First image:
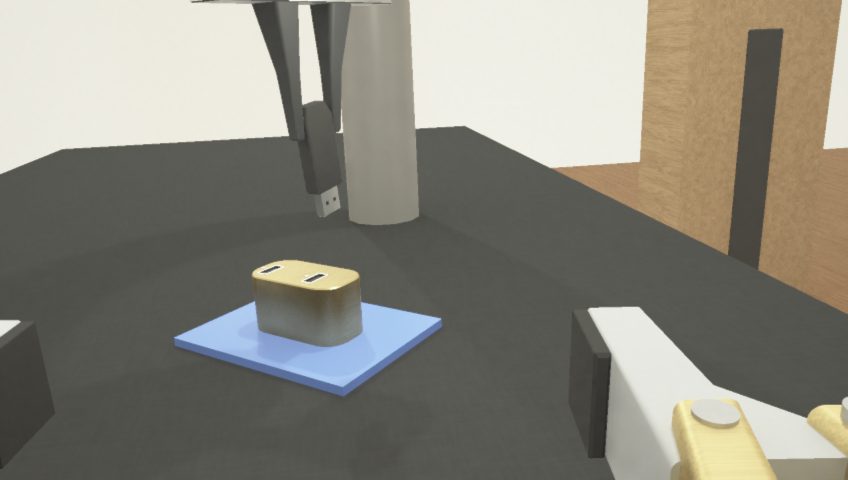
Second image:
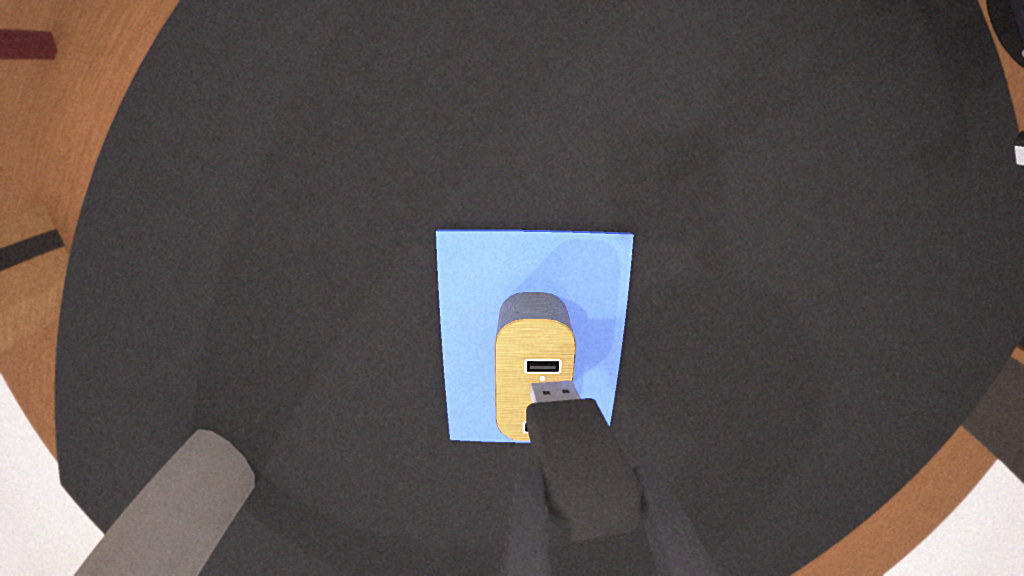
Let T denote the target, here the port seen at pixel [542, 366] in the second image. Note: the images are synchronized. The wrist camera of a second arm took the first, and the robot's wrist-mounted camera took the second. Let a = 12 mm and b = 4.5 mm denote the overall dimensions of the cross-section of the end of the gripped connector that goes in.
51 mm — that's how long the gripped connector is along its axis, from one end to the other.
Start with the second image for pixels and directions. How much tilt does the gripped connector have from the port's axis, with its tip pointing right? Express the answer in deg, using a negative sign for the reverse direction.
-8
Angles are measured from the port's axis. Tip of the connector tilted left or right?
Left
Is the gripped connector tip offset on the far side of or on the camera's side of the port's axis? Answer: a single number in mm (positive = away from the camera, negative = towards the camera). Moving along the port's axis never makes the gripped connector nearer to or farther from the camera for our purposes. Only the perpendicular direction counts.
-13
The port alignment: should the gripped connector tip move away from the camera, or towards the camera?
Away
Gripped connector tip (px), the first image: [329, 211]
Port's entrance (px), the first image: [314, 278]
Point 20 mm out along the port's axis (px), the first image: [311, 238]
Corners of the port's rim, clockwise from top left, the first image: [302, 281], [319, 273], [326, 274], [310, 282]
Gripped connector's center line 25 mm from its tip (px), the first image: [320, 160]
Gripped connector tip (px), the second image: [551, 388]
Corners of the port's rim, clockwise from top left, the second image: [526, 360], [559, 360], [558, 372], [526, 371]
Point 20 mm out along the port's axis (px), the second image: [545, 396]
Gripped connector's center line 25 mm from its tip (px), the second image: [573, 443]
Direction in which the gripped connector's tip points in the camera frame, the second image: [-0.12, -0.31, 0.94]
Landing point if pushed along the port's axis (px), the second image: [545, 335]
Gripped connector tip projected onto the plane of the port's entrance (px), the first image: [334, 282]
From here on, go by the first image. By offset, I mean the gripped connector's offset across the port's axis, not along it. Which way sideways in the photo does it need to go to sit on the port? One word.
left
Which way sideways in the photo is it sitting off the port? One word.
right
